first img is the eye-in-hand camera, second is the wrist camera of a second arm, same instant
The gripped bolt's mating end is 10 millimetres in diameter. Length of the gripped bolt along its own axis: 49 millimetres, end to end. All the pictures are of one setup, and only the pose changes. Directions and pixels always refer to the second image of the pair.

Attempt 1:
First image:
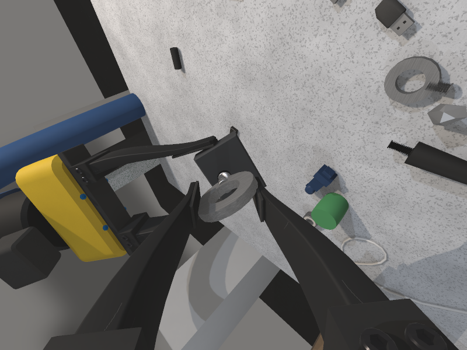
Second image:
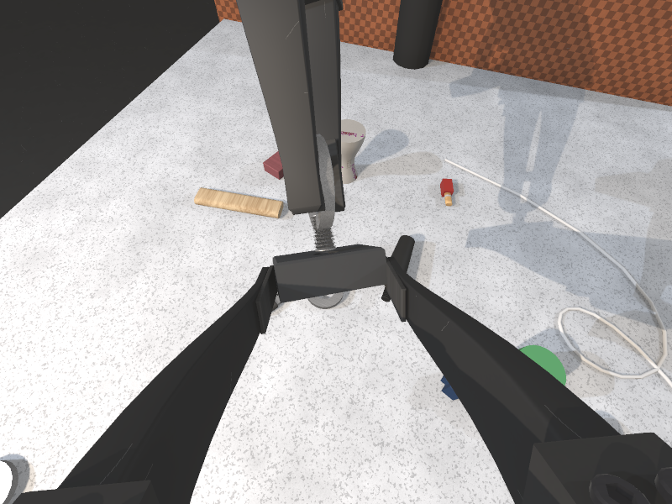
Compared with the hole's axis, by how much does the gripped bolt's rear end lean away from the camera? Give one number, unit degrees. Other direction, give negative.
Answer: 0
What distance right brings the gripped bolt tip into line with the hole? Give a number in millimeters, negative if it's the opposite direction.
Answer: 0.0
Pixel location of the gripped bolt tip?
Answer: (325, 250)
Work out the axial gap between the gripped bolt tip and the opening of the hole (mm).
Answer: 1.3 mm

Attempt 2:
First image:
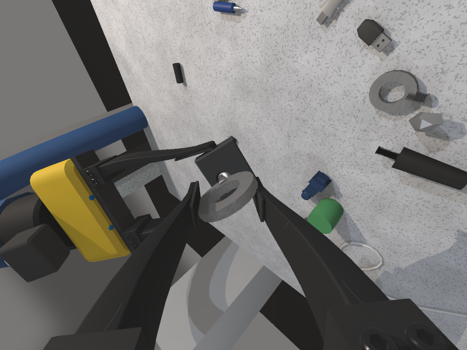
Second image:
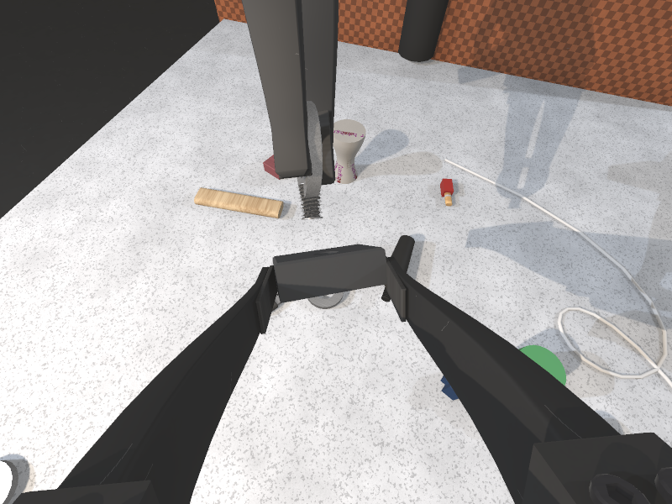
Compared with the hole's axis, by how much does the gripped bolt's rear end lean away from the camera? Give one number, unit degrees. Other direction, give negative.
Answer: -1
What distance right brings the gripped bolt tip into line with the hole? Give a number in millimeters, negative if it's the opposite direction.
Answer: 4.1
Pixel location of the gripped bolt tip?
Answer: (312, 219)
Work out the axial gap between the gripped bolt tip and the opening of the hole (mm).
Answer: 15.7 mm

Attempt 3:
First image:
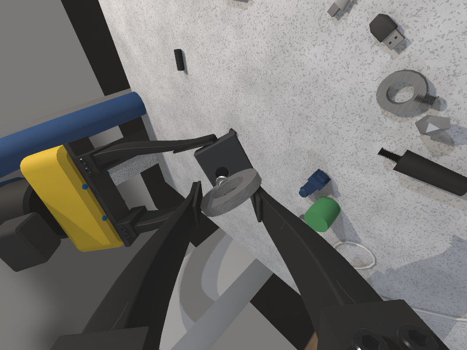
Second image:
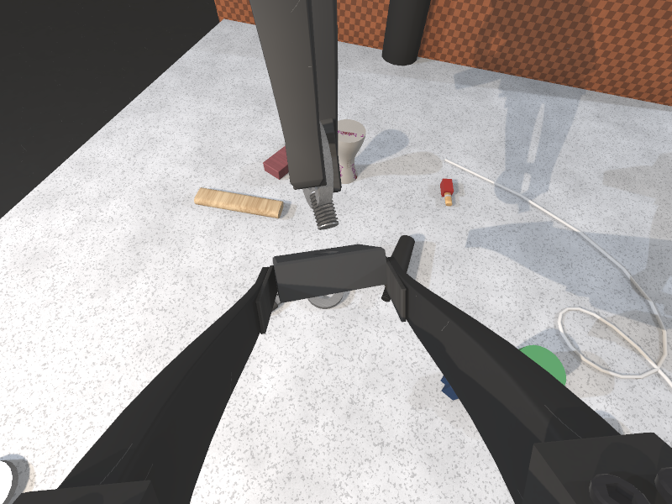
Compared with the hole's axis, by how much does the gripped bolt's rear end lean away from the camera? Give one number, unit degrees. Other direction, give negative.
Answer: 11
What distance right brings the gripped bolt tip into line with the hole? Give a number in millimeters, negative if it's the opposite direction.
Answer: -2.6
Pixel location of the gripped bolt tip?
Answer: (328, 226)
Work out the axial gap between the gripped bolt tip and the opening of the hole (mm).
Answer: 11.3 mm

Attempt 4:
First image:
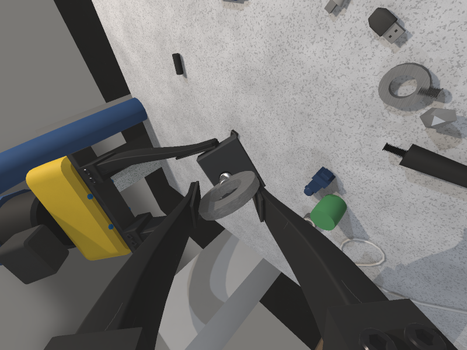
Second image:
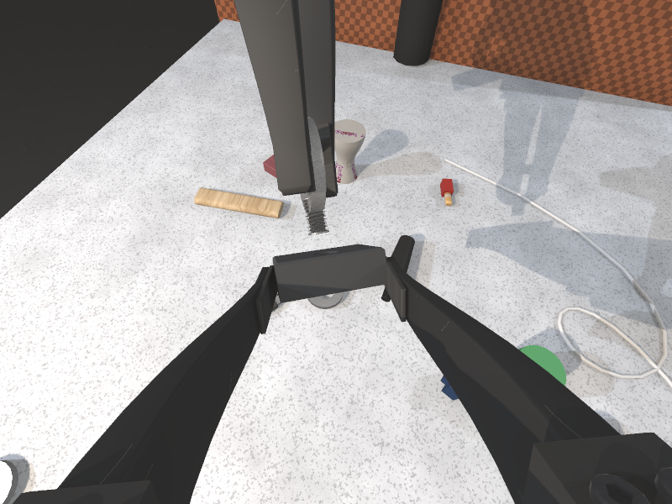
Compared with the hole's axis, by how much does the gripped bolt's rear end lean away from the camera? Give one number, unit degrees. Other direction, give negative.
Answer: 1
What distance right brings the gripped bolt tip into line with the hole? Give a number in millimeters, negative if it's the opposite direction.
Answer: 2.0
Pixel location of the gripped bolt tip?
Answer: (318, 233)
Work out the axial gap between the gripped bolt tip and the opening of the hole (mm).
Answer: 8.9 mm

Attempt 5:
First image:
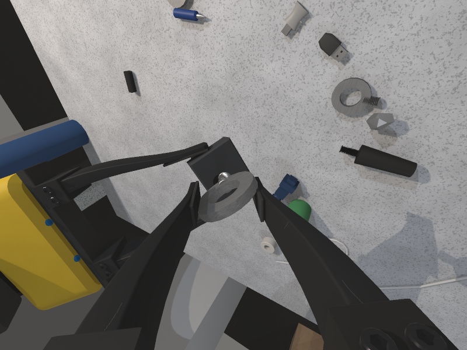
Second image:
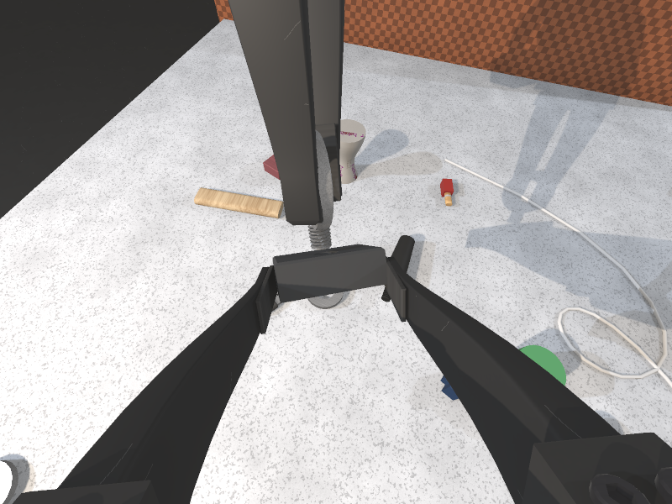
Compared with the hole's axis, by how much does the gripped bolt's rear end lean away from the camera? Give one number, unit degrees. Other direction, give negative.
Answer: -16
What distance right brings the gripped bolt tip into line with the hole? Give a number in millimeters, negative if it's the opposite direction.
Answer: 1.7
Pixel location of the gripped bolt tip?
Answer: (321, 246)
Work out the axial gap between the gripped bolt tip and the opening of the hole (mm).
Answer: 2.9 mm
